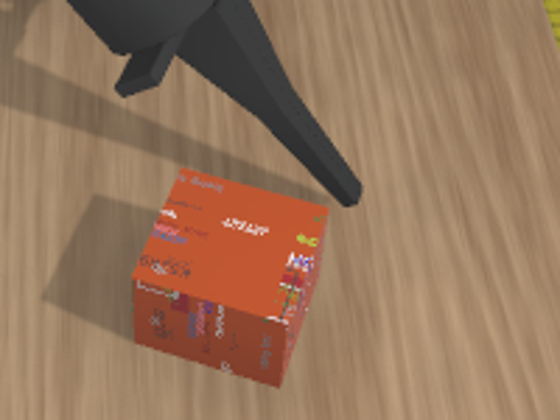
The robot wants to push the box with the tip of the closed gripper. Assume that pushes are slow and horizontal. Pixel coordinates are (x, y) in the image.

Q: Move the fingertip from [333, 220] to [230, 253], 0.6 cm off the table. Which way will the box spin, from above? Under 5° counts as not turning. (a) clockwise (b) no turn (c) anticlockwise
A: c
